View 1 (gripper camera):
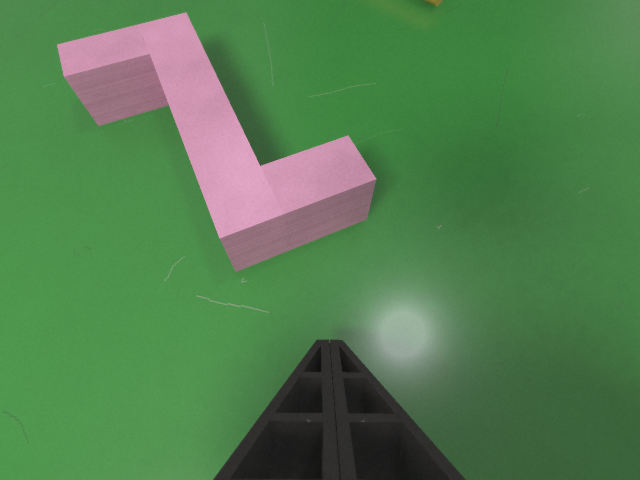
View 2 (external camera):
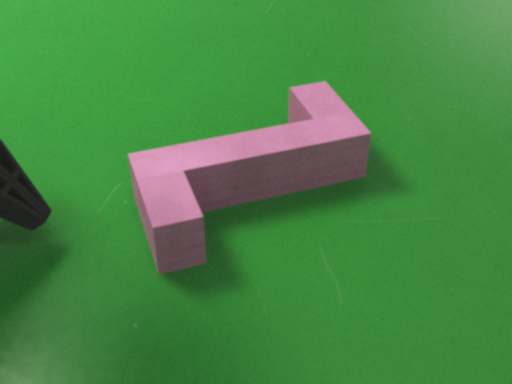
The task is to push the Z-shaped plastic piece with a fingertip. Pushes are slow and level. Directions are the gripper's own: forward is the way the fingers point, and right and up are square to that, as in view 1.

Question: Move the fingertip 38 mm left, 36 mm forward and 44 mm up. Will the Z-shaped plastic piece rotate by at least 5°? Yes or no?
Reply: No

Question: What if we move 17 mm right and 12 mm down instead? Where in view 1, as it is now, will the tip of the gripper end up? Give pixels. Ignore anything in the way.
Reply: (376, 385)

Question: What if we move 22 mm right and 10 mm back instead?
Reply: (398, 371)
